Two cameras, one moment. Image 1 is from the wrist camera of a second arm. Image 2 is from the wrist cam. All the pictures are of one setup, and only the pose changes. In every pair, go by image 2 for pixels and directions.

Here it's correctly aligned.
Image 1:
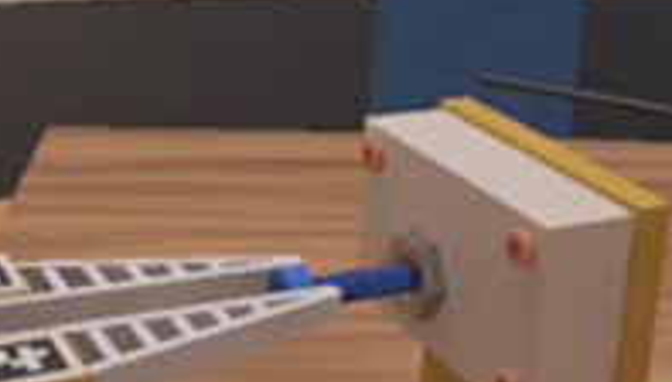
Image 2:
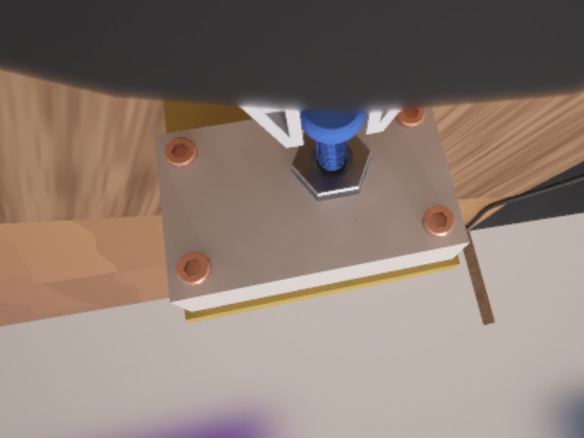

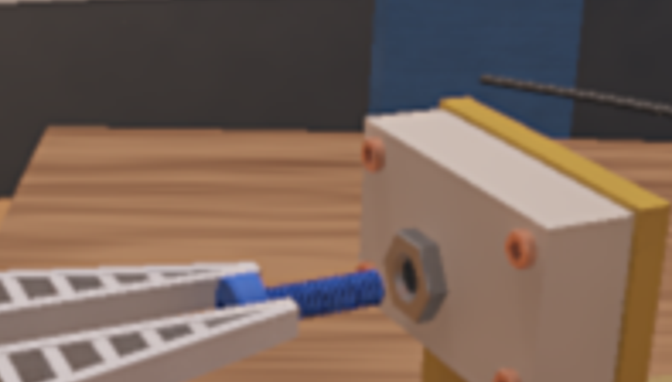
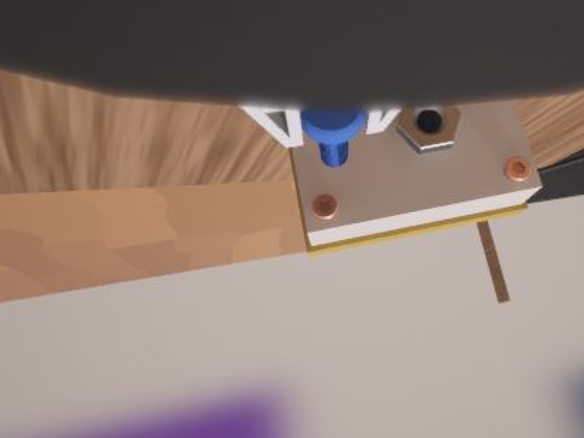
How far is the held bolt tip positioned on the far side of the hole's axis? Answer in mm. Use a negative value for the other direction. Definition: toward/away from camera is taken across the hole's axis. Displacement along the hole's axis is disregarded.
-22.1

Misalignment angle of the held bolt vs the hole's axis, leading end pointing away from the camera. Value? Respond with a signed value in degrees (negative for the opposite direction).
0

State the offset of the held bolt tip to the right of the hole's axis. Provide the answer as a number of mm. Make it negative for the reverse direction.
-20.3

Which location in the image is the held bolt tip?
(334, 155)

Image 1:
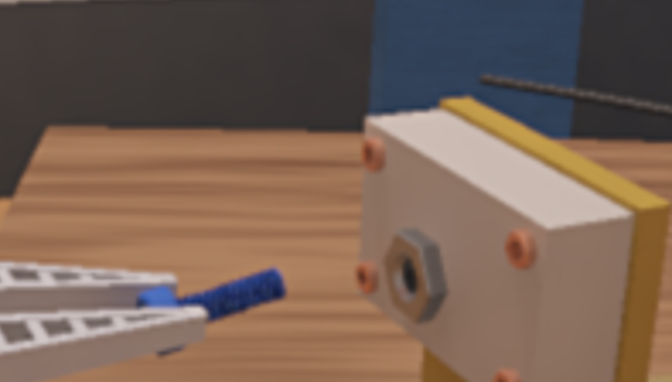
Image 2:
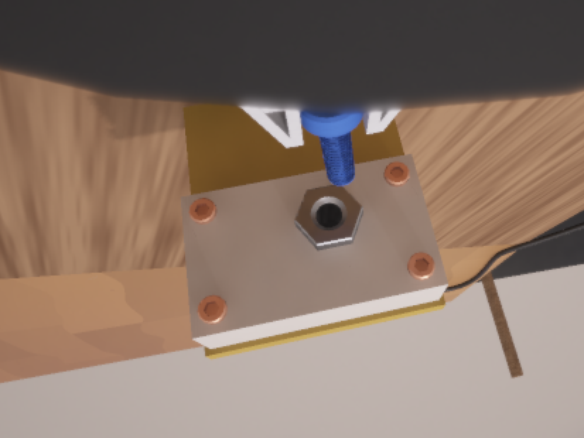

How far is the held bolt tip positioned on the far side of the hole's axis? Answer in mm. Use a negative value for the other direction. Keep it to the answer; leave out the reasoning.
-1.0

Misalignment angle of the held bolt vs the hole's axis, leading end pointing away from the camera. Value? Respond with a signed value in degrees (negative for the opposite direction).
-8

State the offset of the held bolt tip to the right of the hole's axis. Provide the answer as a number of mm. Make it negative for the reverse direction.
3.7

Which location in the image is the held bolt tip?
(341, 174)

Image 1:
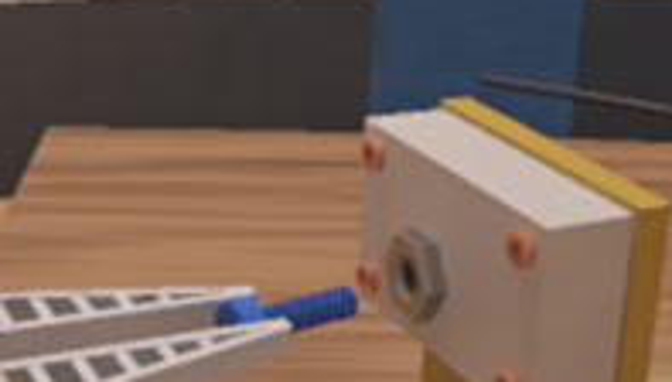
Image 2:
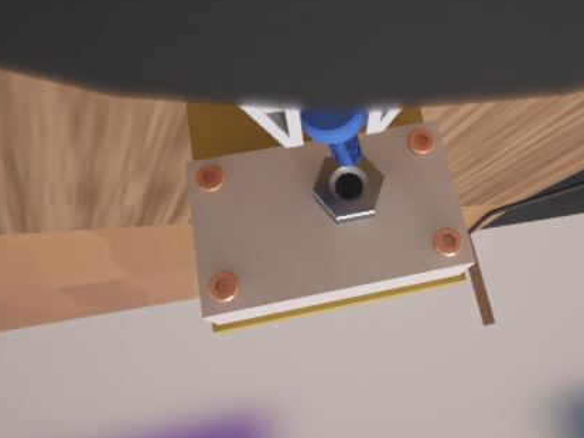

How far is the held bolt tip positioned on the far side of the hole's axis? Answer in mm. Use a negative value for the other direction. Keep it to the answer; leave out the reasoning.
2.8

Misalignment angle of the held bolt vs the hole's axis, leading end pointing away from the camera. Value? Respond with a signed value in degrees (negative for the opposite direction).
3

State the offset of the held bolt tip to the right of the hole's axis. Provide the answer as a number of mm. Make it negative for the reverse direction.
-0.7

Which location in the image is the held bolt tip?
(348, 154)

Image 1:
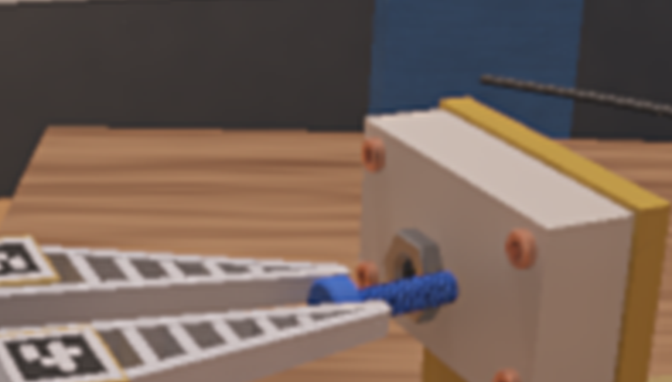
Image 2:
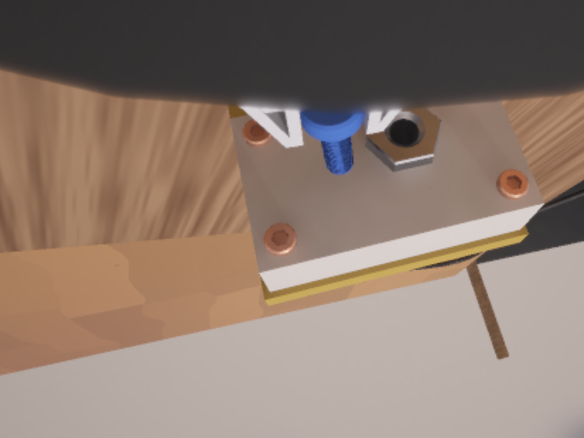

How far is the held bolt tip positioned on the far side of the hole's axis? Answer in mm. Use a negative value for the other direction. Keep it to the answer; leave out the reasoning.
-9.7

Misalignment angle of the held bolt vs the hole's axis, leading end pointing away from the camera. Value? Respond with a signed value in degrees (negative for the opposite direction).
1

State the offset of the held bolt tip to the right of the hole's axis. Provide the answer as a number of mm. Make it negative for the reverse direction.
-13.0

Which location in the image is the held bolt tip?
(339, 162)

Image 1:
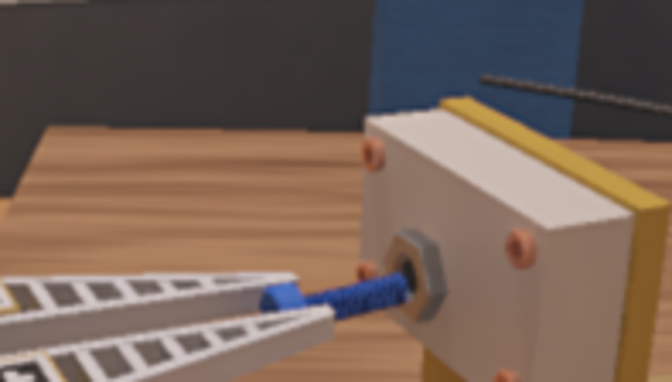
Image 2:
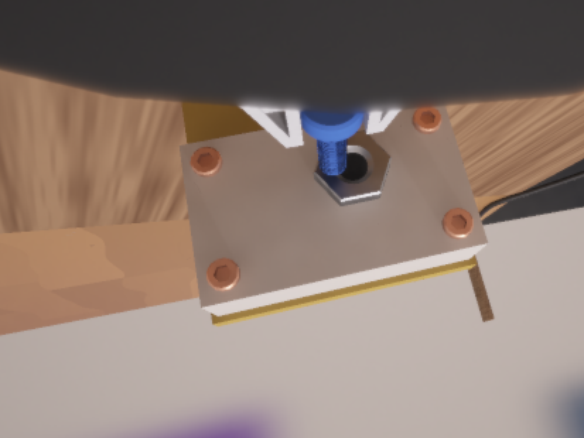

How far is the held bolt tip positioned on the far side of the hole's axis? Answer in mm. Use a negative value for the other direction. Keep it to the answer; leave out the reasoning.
-1.3

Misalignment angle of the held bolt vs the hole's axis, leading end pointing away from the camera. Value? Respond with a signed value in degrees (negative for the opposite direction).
-4

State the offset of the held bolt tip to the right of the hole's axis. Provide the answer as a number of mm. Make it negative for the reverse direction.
-4.3

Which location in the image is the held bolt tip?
(332, 163)
